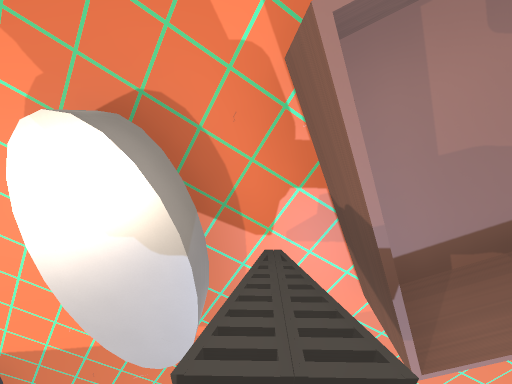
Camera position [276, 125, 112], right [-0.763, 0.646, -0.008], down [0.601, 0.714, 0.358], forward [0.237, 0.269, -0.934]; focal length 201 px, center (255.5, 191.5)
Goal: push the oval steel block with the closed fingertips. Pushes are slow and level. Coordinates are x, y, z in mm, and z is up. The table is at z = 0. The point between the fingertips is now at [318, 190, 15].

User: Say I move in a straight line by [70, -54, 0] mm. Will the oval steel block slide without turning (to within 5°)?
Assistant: Yes
